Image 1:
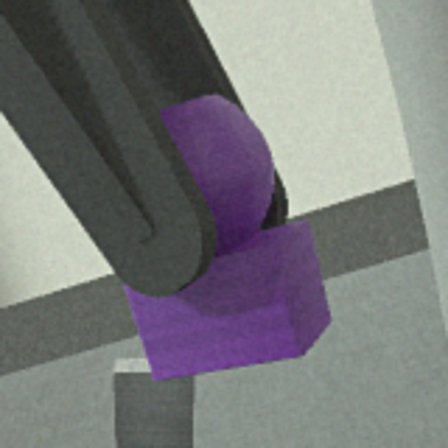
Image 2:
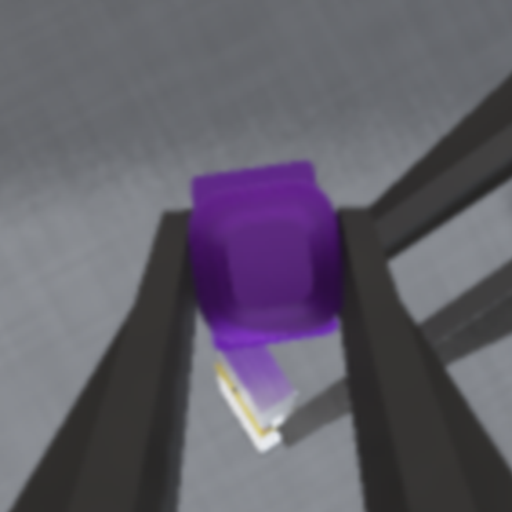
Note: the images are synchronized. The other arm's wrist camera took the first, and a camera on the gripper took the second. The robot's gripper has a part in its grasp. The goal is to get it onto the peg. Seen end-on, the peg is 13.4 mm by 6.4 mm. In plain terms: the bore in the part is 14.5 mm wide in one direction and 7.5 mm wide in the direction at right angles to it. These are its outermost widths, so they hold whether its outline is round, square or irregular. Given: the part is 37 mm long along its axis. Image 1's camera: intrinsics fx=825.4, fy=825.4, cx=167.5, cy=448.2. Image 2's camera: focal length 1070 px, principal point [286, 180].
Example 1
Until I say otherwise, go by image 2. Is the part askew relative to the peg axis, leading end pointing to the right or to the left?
Left

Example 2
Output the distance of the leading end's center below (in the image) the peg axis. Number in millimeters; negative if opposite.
-17.2

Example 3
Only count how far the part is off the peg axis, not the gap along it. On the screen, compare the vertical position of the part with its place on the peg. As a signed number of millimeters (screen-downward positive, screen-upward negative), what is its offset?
-17.2 mm

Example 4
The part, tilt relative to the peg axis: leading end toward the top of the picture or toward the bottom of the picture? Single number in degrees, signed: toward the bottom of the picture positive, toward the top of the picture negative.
-18

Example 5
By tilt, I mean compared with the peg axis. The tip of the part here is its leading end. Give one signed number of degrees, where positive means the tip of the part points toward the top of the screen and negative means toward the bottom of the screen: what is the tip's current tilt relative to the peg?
18

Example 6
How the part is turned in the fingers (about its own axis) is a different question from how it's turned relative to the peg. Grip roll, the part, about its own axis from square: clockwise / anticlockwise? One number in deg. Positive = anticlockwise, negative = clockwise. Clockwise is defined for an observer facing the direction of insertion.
+7

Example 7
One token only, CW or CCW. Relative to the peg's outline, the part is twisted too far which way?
CW

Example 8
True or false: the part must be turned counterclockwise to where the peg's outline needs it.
True
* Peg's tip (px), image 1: [153, 365]
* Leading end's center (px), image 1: [243, 351]
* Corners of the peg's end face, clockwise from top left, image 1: [115, 359], [192, 358], [194, 372], [113, 373]
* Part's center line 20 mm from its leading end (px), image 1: [209, 223]
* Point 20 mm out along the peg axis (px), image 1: [153, 247]
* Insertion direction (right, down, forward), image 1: [0.00, 0.89, 0.46]
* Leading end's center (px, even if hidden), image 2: [259, 249]
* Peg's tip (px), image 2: [254, 366]
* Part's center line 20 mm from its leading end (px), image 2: [264, 257]
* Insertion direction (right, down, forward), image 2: [-0.02, 0.32, 0.95]
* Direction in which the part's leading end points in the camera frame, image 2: [-0.06, 0.01, 1.00]
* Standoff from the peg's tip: 6.3 mm
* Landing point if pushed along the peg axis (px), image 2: [260, 259]
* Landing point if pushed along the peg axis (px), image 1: [241, 388]
